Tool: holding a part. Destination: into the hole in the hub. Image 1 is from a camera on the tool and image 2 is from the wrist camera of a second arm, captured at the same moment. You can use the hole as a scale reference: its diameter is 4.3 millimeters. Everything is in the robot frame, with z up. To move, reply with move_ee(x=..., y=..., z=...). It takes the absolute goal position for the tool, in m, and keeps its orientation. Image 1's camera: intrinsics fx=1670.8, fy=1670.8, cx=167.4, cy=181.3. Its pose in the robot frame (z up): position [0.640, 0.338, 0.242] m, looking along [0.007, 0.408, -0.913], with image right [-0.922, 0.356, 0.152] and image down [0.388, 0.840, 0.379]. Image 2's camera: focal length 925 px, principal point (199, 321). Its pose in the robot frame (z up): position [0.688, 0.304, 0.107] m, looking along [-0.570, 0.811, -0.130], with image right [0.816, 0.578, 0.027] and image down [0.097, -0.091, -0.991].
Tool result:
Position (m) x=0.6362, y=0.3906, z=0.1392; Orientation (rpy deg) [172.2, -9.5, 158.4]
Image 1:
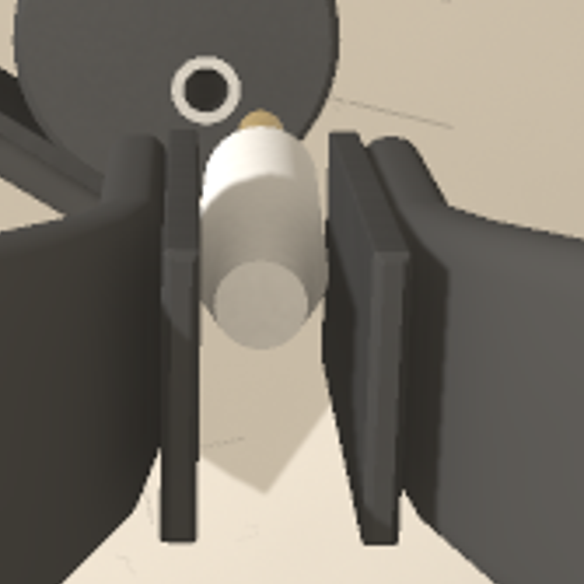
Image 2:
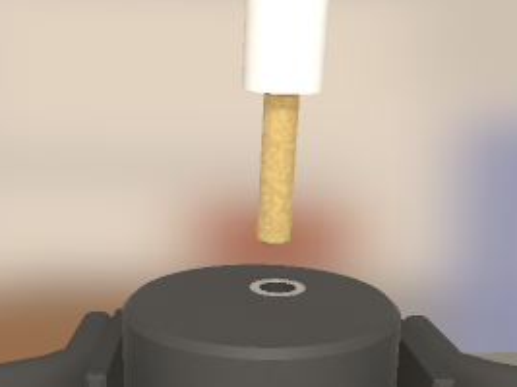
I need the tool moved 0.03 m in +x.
move_ee(x=0.6662, y=0.3906, z=0.1392)

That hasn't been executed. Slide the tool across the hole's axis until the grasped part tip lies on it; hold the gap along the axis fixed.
move_ee(x=0.6397, y=0.3861, z=0.1380)
